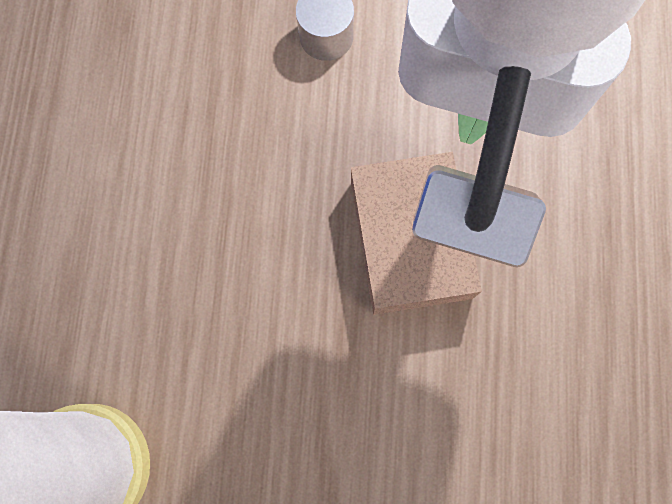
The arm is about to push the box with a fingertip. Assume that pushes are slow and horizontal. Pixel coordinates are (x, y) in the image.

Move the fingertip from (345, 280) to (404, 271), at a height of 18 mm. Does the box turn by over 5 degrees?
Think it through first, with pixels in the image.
In the image, it goes mostly right.
The center of mass is at (412, 234).
The push's line passes below the center of mass.
Pushing right, below the center of mass, turns it counterclockwise.
Answer: Yes.
